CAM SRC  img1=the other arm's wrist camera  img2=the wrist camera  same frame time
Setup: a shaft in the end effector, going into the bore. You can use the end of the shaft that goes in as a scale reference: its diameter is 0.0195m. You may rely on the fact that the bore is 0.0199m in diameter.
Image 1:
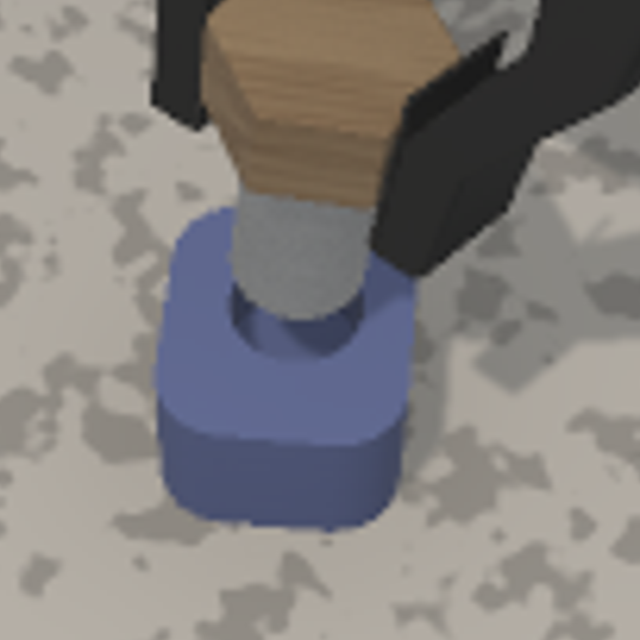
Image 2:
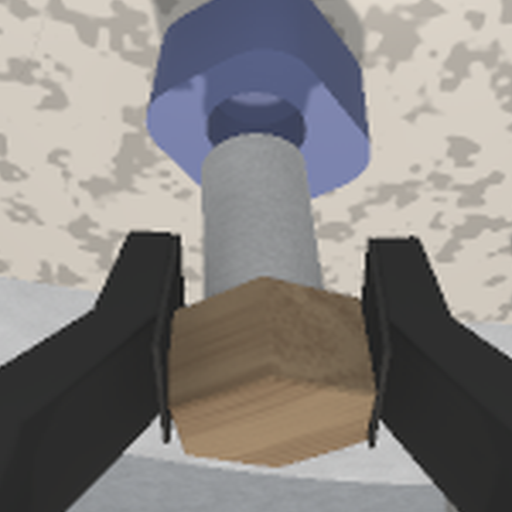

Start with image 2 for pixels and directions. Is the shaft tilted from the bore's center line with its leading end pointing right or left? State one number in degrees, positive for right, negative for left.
-5
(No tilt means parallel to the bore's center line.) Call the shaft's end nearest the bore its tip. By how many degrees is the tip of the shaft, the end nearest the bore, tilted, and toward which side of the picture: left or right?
5° to the left
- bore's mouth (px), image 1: (296, 305)
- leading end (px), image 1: (297, 261)
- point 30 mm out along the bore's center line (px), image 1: (300, 181)
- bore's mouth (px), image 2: (256, 130)
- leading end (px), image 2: (253, 171)
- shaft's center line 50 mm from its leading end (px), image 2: (273, 413)
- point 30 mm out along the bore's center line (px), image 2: (250, 250)
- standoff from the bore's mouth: 11.1 mm
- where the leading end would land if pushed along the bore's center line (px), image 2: (255, 130)
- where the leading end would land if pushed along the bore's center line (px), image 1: (296, 305)
